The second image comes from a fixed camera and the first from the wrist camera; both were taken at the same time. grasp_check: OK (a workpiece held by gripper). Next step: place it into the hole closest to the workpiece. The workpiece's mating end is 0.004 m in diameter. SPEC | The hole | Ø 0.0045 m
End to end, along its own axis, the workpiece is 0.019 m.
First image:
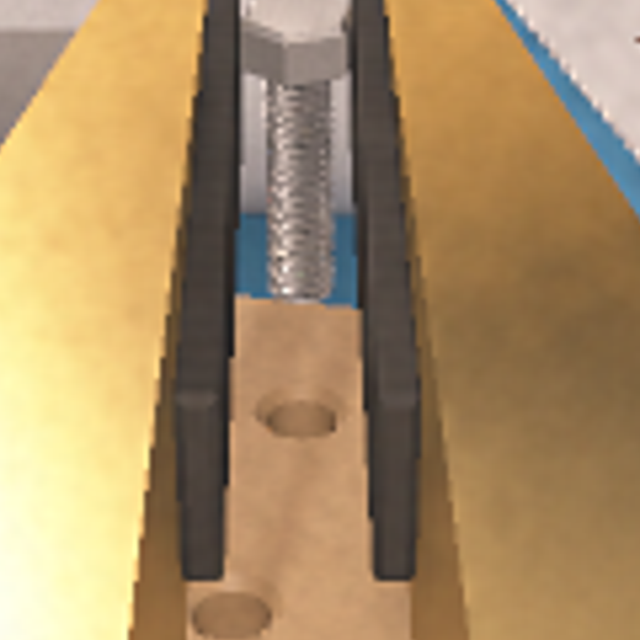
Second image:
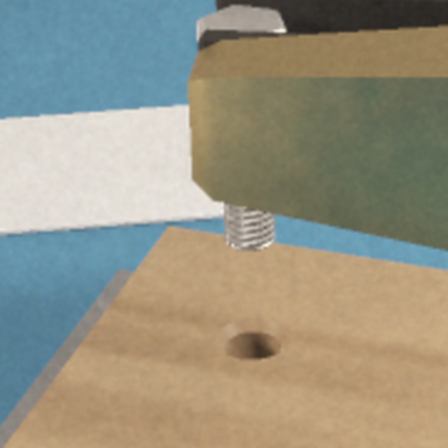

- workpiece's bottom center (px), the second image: [250, 239]
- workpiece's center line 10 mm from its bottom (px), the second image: [245, 125]
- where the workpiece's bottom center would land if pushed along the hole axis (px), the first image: [301, 412]
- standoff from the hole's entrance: 9.2 mm
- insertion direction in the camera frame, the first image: [0.00, 0.92, 0.38]
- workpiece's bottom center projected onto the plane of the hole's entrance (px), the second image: [254, 339]
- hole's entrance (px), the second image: [252, 339]
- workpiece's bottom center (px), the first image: [300, 289]
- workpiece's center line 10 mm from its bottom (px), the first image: [299, 145]
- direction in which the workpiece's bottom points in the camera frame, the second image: [0.02, 0.85, 0.53]
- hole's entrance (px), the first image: [301, 411]
